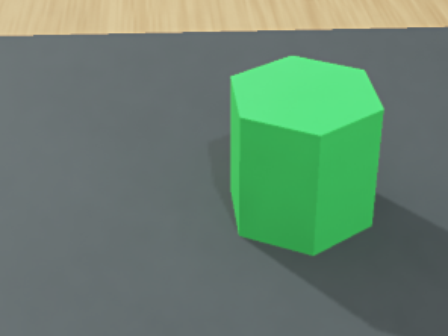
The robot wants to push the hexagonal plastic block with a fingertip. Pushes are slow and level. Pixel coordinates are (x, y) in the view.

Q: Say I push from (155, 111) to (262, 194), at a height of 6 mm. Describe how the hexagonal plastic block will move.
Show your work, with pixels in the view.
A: In the view, it goes mostly right.
The center of mass is at (302, 152). Projected to the push's height, it's at (300, 191).
The push's line passes below the center of mass.
Pushing right, below the center of mass, turns it counterclockwise.
Answer: It slides, and turns counterclockwise by about 40° (seen from above).
